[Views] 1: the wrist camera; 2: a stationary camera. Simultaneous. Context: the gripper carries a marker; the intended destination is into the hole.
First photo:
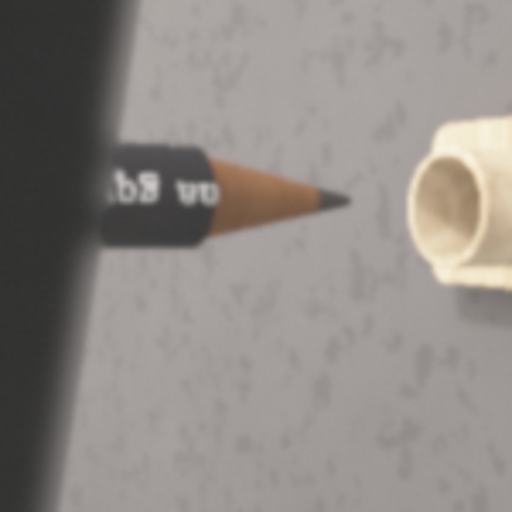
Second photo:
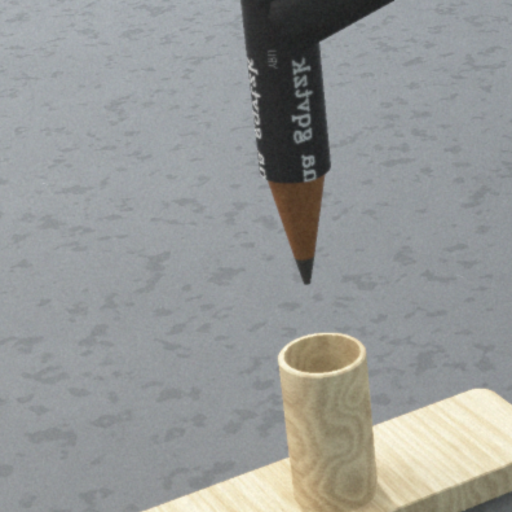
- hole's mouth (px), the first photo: (445, 207)
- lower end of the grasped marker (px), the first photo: (348, 201)
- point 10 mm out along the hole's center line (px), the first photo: (394, 206)
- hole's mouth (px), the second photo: (322, 353)
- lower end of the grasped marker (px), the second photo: (307, 283)
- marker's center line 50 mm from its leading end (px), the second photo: (284, 65)
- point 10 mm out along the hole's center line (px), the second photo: (317, 313)
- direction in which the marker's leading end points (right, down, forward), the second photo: [0.10, 0.91, 0.40]
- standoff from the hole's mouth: 17.6 mm
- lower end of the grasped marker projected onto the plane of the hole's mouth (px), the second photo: (314, 354)
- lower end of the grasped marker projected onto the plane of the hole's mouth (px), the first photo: (439, 203)

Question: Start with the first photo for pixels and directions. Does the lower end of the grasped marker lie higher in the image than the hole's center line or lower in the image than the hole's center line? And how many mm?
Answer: higher, 0.7 mm
